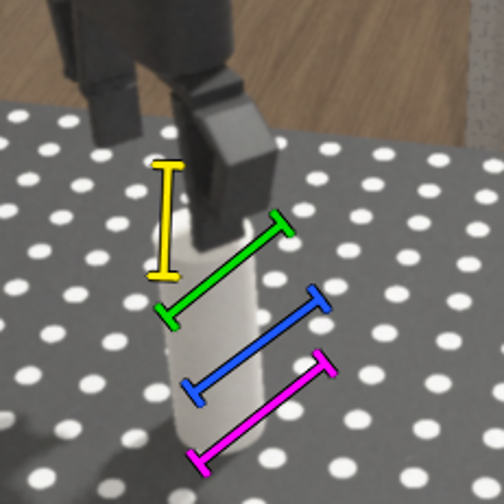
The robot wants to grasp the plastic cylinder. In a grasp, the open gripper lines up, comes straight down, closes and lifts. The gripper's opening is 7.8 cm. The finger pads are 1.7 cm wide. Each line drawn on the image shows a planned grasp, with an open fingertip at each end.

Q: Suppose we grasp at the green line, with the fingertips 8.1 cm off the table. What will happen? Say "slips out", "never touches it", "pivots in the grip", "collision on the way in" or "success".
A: success
